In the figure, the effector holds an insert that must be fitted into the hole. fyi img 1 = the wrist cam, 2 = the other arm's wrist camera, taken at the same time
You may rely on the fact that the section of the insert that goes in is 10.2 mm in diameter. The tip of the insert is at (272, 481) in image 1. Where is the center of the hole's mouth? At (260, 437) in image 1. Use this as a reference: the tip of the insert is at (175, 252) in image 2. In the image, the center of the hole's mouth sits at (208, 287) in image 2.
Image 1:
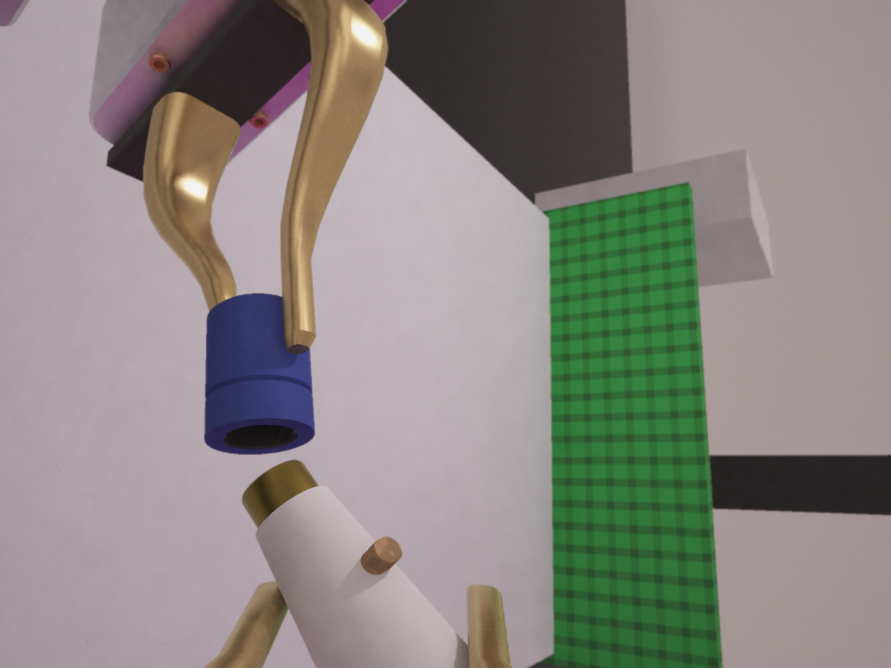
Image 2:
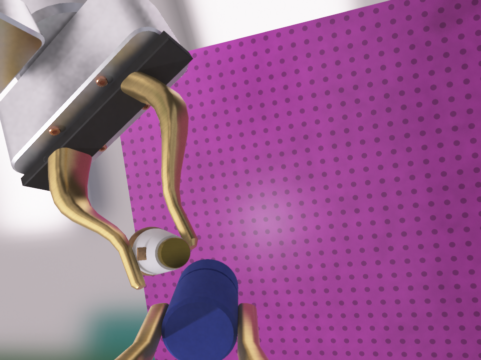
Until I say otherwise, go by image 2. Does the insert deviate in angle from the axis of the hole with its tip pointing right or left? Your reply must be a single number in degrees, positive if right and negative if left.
+15
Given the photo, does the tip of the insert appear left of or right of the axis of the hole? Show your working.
Tip at (175, 252), hole at (208, 287)
Gap along the axis ≈ 11.6 mm
Pushed straight in, it lands at (168, 266)
Its miss has a component of 43.8 px left
Scale that way ≈ 3.33 px/mm
Offset = 43.8 / 3.33 = 13.2 mm
So: Left
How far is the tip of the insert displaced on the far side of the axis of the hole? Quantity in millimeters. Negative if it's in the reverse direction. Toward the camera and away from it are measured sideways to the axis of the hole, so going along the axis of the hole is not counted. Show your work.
Image 2: tip at (175, 252), hole at (208, 287)
Image 1: tip at (272, 481), hole at (260, 437)
Let g be the gap along the axis, d the offset away from image 2's camera, and s the offset to the right in image 2
s ≈ -13.1 mm
In image 2 it looks 9.0 mm out along the axis: 0.45 g - 0.89 d - 0.12 s = 9.0
In image 1 it looks 6.5 mm out along the axis: 0.94 g + 0.1 d + 0.32 s = 6.5
Solving: g = 11.6 mm, d = -2.5 mm
So: -2.5
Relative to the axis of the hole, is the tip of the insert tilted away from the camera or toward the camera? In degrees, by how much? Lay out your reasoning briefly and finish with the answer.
Tip at (175, 252)
50 mm back along its center line: (152, 251)
If it were straight, that would be at (194, 214)
The difference has a component of 43.0 px away from the camera
At about 2.06 px/mm, that's 43.0 / 2.06 = 20.9 mm
Its back end leans asin(20.9 / 50) = 25° that way, so its tip points toward the camera
So: Toward, 25 degrees
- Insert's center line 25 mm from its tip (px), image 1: (369, 628)
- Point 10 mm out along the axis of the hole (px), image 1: (262, 495)
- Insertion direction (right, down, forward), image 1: [-0.15, -0.88, 0.45]
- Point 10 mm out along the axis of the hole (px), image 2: (210, 273)
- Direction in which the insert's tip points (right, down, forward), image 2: [0.38, -0.17, -0.91]
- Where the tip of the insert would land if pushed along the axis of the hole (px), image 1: (270, 408)
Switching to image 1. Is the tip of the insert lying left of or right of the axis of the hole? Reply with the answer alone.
Right
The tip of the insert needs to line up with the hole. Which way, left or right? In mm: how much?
Left, 1.6 mm
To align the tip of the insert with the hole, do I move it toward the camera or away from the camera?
Away
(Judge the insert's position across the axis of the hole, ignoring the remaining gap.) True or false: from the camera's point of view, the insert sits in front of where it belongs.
True
